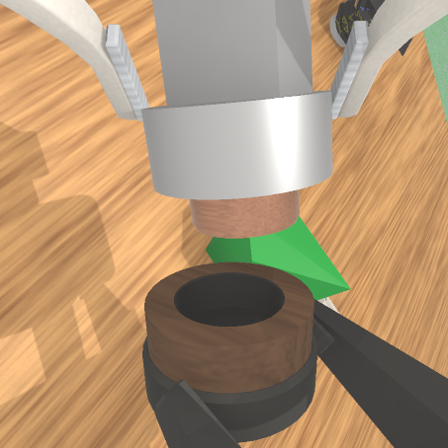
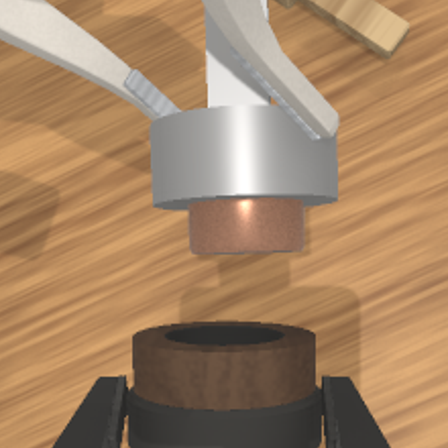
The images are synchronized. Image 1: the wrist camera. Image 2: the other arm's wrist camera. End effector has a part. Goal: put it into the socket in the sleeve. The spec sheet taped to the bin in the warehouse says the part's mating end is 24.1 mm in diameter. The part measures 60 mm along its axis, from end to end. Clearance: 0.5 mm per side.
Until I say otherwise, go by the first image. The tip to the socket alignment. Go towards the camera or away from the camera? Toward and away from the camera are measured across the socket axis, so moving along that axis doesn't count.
towards

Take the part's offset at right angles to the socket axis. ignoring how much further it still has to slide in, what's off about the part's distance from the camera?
it's too far

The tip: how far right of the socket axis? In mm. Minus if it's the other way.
4.0

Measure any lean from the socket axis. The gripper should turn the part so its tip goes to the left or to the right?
So the tip goes to the left.

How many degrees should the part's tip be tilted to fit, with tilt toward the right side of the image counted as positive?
-5°
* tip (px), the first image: [246, 220]
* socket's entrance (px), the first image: [229, 296]
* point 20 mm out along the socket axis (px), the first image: [228, 214]
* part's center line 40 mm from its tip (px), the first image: [229, 24]
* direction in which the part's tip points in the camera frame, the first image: [0.09, 0.94, 0.33]
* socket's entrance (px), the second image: [224, 334]
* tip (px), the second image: [247, 252]
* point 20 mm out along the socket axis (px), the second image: [224, 240]
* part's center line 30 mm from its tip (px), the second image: [242, 106]
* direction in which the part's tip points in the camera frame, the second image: [0.03, 1.00, 0.07]
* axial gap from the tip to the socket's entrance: 17.6 mm
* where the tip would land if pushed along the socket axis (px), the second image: [247, 335]
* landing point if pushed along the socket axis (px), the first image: [246, 289]

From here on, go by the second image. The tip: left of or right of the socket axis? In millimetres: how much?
right, 4.8 mm

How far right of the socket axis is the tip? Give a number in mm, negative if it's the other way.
4.8

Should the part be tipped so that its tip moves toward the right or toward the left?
Its tip should move toward the left.
